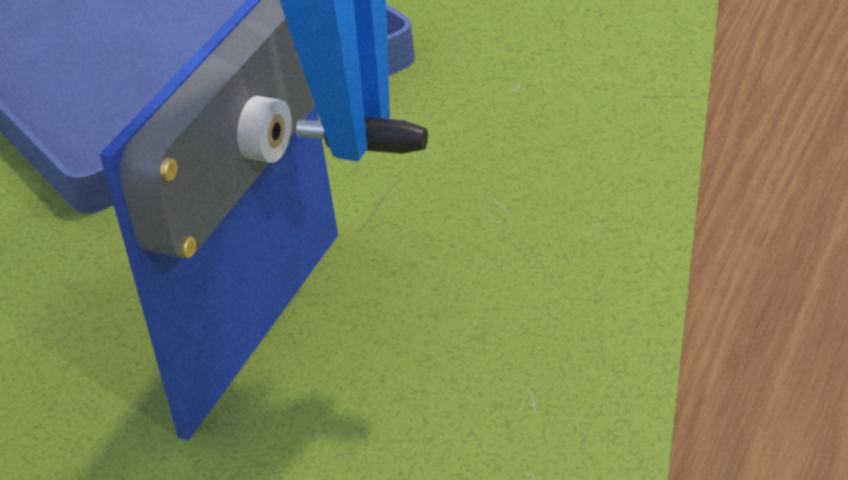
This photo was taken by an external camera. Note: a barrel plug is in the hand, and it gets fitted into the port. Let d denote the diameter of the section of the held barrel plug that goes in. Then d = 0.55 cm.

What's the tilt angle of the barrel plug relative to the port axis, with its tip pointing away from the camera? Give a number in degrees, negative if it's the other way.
-4.4
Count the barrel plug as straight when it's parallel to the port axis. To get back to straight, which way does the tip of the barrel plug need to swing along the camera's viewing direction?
Away from the camera
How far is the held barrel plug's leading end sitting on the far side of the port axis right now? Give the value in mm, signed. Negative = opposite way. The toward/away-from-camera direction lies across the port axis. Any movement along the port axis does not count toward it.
+0.2
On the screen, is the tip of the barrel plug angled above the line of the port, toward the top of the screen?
No
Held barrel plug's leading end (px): x=297, y=127
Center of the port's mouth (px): x=276, y=131
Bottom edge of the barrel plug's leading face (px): x=296, y=134
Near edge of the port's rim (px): x=271, y=130
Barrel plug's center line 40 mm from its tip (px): x=419, y=138
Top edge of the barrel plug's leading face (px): x=298, y=121
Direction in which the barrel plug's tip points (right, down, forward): [-0.95, -0.10, 0.31]
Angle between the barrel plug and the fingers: 90.5°
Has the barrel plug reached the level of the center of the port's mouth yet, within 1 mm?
No
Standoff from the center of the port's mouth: 7.1 mm
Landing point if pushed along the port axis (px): x=277, y=124
